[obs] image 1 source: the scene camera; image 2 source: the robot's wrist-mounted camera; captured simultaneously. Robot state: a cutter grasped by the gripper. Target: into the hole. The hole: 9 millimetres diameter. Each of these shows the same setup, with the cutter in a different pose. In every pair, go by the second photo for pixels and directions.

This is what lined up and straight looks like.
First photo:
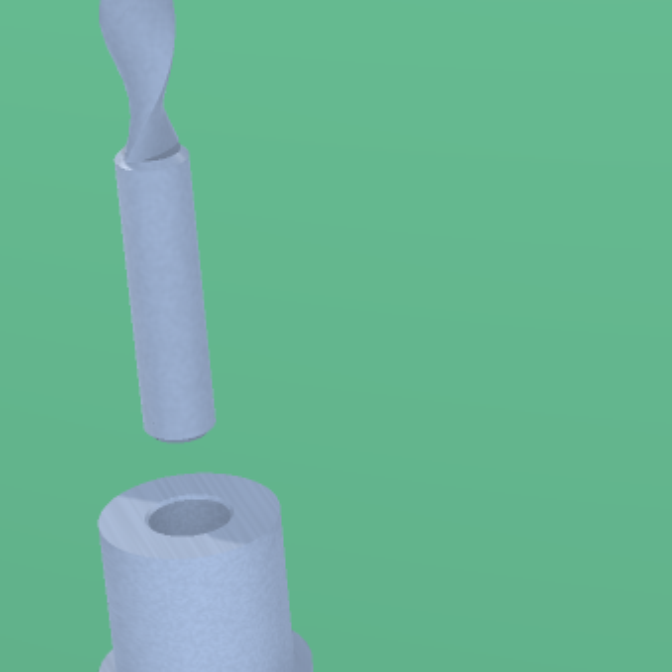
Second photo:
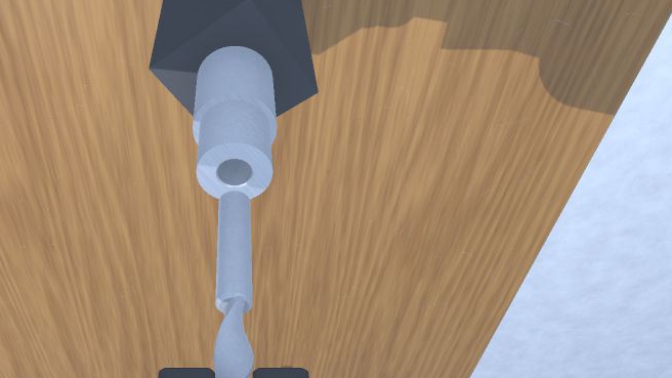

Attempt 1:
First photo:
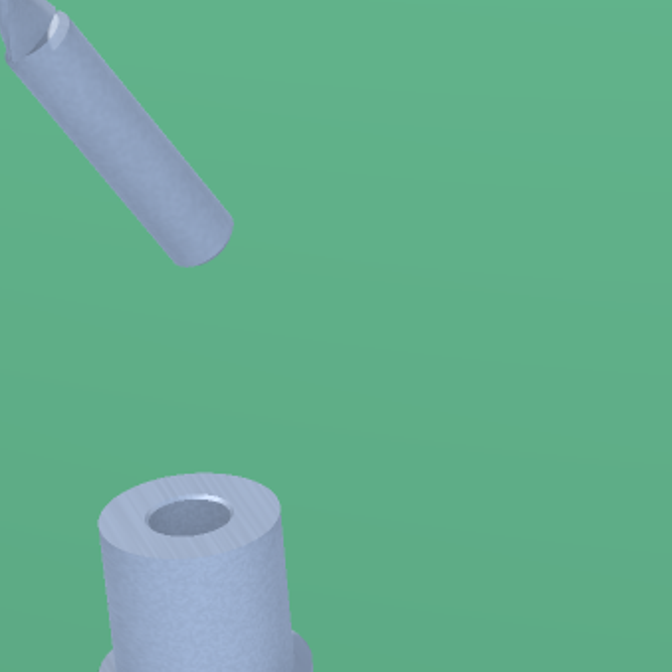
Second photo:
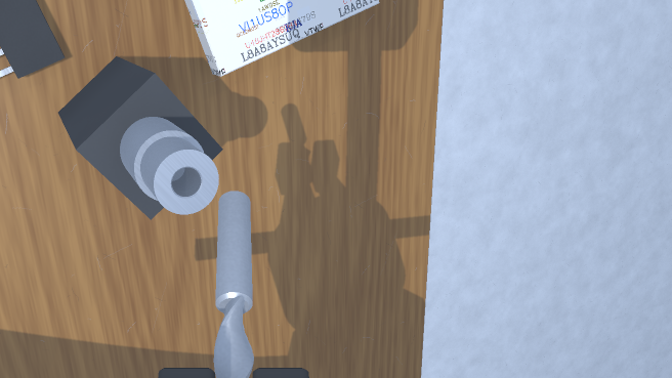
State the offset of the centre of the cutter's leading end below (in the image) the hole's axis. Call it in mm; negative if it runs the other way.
-3.6
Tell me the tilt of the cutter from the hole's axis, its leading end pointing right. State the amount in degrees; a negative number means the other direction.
+18.5
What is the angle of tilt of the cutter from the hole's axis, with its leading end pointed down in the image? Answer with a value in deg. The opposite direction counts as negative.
-24.5
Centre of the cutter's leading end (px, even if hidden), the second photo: [234, 200]
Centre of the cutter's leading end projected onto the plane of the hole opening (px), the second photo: [198, 169]
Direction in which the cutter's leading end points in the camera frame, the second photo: [0.00, -0.70, 0.71]
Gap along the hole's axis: 31.2 mm
